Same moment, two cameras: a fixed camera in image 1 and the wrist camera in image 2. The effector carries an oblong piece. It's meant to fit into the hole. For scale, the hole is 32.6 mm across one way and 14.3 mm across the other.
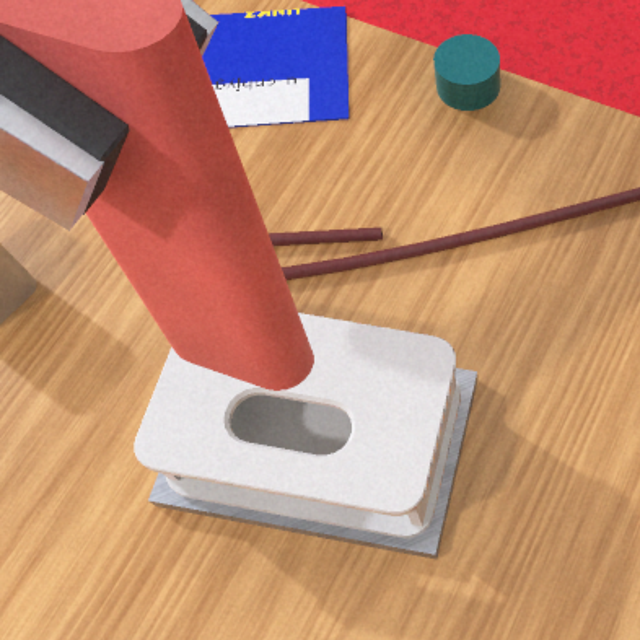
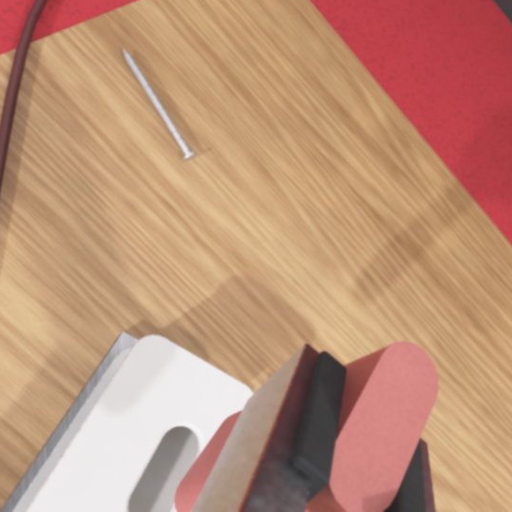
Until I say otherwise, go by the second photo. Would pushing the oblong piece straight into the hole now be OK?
Not yet. Swing the oblong piece's rear end 2° toward the bottom of the picture and 5° to the far side, pivoting on its tip. Twist it 10° counterclockwise, as seen from its rear end. Then push it straight in.
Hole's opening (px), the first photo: (289, 421)
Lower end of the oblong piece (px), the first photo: (242, 349)
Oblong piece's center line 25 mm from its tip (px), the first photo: (207, 279)
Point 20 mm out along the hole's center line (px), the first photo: (269, 390)
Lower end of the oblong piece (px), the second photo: (221, 465)
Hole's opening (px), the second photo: (167, 473)
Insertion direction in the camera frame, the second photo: [-0.63, 0.36, 0.68]
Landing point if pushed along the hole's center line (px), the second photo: (167, 473)
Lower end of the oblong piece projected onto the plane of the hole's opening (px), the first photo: (289, 422)
